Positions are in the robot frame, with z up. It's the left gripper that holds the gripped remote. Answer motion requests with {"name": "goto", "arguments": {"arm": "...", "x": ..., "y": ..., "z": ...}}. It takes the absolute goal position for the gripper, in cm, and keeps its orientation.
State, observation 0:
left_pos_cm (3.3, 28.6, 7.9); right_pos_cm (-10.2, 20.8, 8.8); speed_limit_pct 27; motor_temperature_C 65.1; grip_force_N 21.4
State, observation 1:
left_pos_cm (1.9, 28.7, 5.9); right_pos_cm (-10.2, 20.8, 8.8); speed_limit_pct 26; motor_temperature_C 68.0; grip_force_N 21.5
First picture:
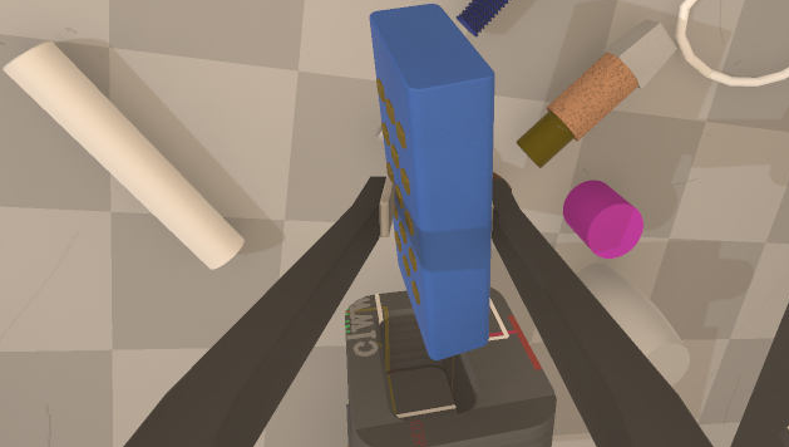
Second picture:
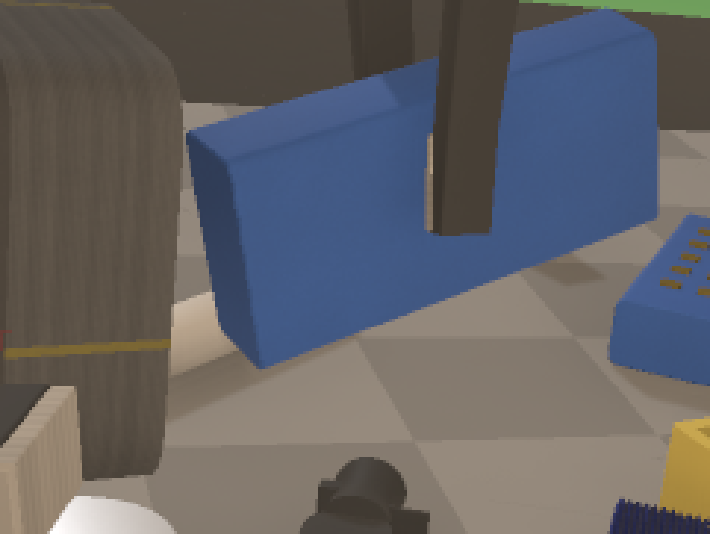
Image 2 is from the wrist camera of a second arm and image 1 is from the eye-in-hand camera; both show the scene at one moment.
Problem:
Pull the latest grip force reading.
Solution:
21.5 N
